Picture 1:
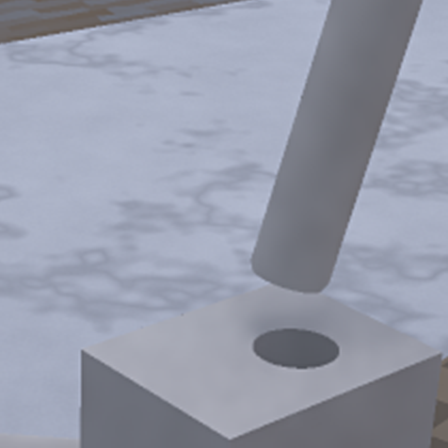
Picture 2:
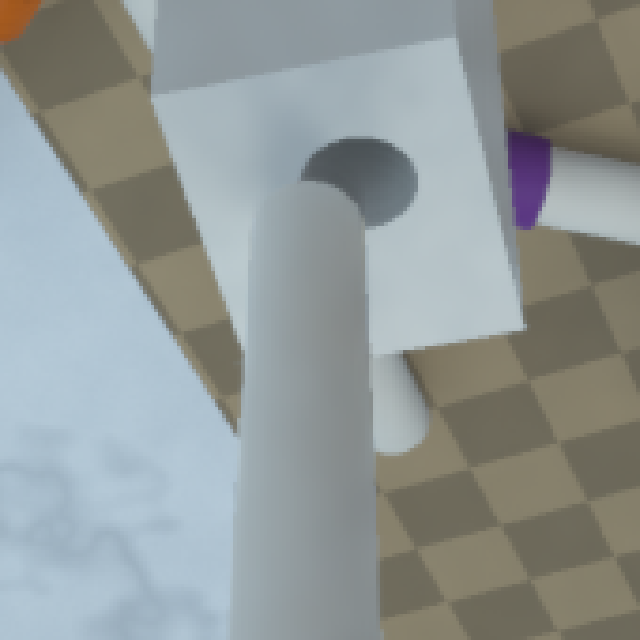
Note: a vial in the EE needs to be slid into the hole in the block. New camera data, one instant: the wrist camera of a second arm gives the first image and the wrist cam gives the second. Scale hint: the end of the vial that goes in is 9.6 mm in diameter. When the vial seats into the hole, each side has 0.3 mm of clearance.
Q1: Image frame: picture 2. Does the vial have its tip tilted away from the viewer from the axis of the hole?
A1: yes

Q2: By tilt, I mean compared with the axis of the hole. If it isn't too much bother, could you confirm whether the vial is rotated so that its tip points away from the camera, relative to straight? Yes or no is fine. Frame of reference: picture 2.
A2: Yes

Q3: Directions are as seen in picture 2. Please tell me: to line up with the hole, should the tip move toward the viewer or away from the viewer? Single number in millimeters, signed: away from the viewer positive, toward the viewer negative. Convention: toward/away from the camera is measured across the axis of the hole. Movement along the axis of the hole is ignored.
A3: 1

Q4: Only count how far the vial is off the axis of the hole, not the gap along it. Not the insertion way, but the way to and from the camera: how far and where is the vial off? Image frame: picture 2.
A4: 1 mm too close to the camera
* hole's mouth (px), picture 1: (295, 348)
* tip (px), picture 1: (287, 278)
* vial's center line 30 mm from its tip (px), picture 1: (368, 27)
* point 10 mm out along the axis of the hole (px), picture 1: (302, 270)
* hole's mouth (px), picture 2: (359, 183)
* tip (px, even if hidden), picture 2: (308, 229)
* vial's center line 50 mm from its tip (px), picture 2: (305, 554)
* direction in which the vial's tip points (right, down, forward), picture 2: [-0.01, -0.54, 0.84]
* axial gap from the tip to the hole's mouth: 7 mm
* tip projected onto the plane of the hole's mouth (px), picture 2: (308, 176)
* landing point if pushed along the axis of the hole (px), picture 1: (283, 331)
